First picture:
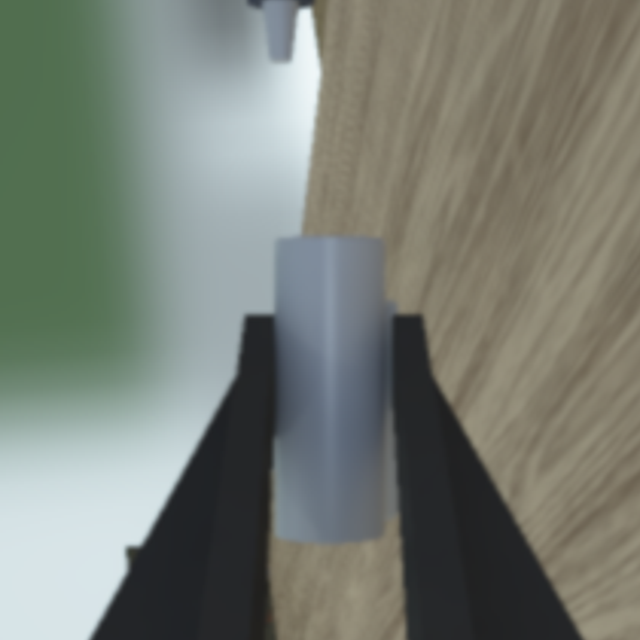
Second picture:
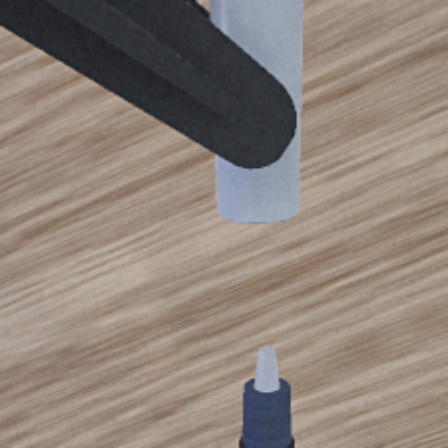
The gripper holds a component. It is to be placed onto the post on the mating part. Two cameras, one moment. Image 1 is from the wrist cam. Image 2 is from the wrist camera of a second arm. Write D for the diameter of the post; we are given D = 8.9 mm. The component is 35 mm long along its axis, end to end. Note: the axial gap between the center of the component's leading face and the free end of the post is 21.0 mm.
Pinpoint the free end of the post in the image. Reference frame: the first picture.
(281, 61)
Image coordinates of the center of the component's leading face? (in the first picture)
(330, 239)
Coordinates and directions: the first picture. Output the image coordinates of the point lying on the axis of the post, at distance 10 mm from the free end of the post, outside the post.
(281, 146)
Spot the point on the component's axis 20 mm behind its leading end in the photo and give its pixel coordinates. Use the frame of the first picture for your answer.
(330, 409)
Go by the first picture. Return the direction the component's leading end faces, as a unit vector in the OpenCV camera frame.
[0.00, -1.00, -0.02]
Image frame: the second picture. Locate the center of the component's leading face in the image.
(258, 212)
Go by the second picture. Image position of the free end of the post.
(266, 349)
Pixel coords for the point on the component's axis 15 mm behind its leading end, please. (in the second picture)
(257, 110)
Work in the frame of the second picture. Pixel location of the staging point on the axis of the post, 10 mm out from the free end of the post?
(266, 291)
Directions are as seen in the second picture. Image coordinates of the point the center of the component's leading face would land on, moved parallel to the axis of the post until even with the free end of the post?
(258, 336)
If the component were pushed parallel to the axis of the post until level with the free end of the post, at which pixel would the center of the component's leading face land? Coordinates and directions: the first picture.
(329, 59)
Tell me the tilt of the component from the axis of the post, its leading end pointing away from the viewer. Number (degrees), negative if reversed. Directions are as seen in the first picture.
0
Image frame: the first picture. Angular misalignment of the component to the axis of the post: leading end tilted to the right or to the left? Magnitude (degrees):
0°
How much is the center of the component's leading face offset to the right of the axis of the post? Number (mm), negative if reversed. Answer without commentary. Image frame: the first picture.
6
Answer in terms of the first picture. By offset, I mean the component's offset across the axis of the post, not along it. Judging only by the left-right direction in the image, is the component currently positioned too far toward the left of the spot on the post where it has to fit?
No
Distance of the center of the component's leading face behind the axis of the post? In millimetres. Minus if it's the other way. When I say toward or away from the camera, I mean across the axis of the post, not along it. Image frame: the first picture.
-1
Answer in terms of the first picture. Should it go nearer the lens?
No
